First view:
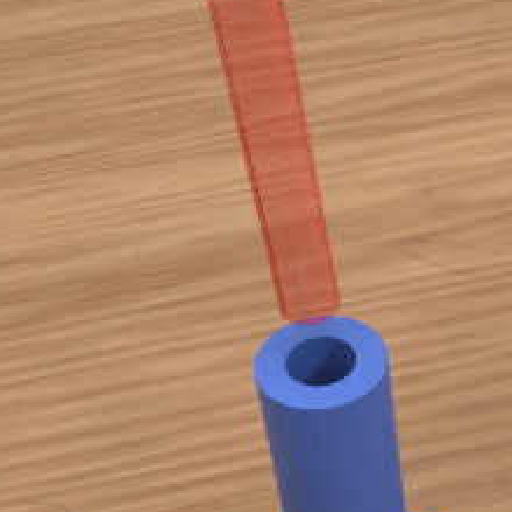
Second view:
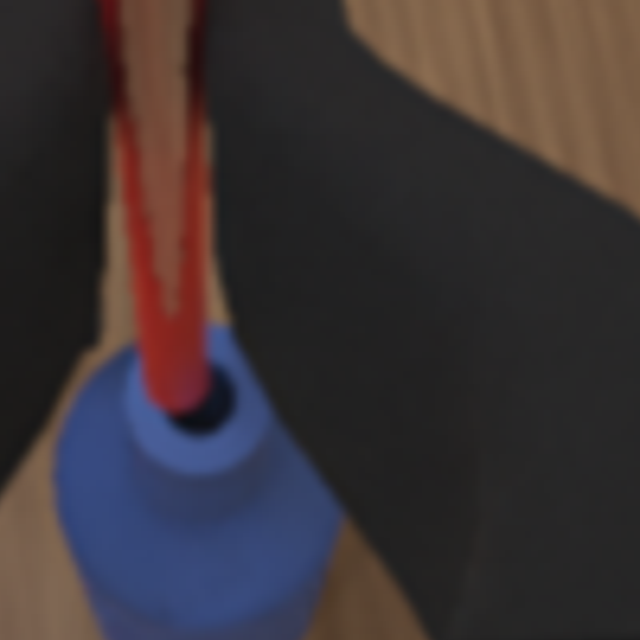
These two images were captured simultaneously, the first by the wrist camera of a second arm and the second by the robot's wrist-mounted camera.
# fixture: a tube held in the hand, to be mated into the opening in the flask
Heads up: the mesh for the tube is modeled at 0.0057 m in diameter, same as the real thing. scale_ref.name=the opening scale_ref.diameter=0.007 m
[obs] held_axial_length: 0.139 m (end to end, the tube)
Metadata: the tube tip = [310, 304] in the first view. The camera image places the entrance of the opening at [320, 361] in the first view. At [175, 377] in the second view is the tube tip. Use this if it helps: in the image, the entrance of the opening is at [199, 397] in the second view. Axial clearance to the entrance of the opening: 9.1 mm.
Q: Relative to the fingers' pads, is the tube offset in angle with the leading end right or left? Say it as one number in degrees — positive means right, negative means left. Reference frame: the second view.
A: 0
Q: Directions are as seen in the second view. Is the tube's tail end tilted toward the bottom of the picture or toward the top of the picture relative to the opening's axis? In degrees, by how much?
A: Up, 2°
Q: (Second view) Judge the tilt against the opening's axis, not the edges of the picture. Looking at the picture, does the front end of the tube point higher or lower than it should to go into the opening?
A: lower
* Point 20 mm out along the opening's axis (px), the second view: [197, 350]
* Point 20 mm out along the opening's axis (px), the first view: [294, 196]
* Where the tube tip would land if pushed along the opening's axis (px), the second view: [176, 398]
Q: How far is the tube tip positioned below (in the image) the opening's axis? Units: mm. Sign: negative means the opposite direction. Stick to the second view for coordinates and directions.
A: 0
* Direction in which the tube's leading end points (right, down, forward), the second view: [-0.02, 0.49, 0.87]
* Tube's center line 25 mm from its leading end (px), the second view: [170, 301]
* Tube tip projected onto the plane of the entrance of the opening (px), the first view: [321, 375]
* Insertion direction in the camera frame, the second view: [-0.02, 0.45, 0.89]
